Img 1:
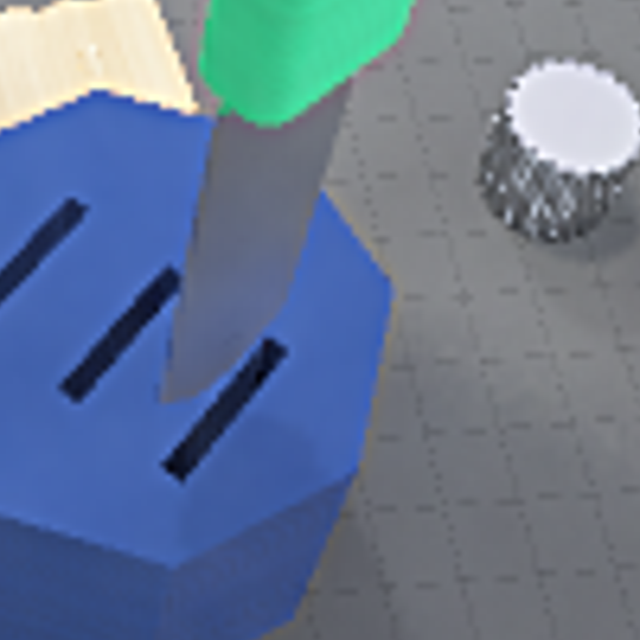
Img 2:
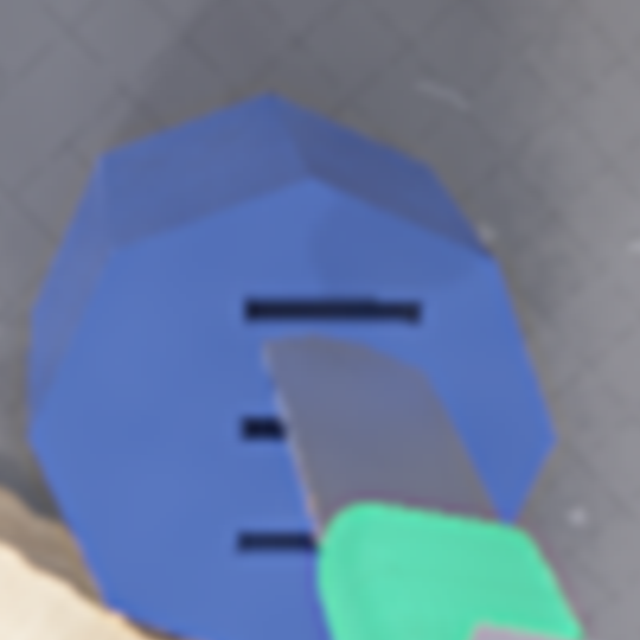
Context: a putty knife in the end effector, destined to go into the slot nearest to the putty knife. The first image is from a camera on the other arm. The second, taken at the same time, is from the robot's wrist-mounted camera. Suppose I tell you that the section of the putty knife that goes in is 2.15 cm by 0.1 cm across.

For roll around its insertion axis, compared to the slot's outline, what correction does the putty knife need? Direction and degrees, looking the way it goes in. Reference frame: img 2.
Counterclockwise 10.5°
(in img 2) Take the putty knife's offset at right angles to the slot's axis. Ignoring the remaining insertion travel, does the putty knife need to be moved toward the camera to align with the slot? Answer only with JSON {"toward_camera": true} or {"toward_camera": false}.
{"toward_camera": true}
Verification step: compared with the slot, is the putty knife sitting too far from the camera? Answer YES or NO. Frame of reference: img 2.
YES
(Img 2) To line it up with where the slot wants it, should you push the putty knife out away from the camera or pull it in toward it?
Pull in
